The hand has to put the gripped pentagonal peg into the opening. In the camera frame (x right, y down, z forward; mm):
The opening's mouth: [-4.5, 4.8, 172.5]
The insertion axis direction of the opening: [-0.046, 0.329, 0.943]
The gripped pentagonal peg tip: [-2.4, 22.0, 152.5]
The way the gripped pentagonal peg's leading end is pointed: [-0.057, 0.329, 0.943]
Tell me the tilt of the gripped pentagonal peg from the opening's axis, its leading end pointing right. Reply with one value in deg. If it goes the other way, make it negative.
-0.7
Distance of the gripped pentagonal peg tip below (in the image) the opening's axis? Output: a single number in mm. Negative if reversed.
23
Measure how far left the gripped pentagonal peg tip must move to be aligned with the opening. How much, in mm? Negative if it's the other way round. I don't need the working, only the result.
2
